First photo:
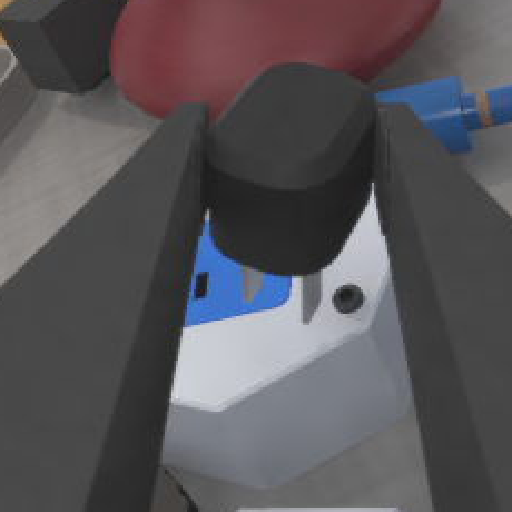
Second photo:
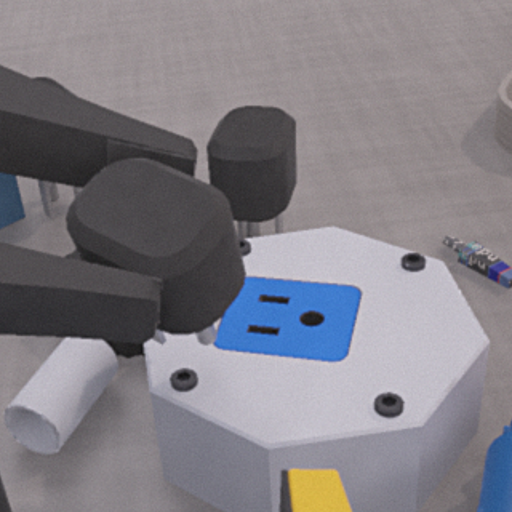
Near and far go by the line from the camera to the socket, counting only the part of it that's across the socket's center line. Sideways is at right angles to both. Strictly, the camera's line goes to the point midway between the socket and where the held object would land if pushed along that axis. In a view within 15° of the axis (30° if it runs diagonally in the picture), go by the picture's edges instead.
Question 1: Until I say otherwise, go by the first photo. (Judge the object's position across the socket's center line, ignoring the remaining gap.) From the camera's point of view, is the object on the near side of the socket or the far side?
The near side.
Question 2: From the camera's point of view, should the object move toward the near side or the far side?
Toward the far side.
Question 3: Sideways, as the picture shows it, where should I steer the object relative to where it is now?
Further left
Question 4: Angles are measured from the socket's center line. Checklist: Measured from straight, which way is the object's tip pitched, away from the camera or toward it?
The tip is pitched 9° away from the camera.
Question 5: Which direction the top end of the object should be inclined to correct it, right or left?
It should be inclined to the left.
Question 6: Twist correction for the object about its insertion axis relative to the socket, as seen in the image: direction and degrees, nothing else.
counterclockwise 23°
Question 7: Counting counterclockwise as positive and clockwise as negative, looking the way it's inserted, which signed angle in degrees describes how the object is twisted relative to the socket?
-23°
